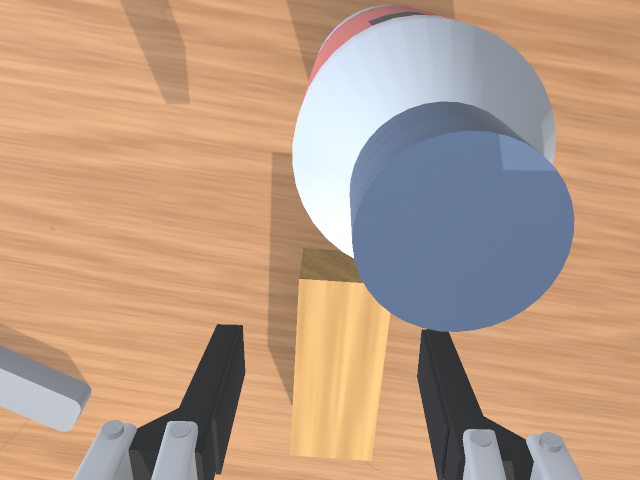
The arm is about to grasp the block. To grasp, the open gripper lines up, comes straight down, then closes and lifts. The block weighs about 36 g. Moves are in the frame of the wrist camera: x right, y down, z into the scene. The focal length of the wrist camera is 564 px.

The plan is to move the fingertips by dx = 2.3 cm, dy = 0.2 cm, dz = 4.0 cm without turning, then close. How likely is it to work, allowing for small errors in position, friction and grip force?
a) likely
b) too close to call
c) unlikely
c

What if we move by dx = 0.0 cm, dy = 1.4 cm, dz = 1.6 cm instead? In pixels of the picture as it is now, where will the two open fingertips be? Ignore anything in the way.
(250, 381) and (410, 385)

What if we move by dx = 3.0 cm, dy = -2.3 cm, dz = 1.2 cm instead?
(341, 271) and (505, 275)

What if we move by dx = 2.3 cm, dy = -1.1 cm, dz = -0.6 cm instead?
(320, 317) and (501, 321)

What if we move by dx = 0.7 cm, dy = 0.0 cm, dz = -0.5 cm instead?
(264, 352) and (445, 357)

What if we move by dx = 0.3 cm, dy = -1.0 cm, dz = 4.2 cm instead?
(268, 302) and (408, 305)

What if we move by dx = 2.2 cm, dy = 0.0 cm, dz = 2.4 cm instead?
(315, 335) and (469, 339)
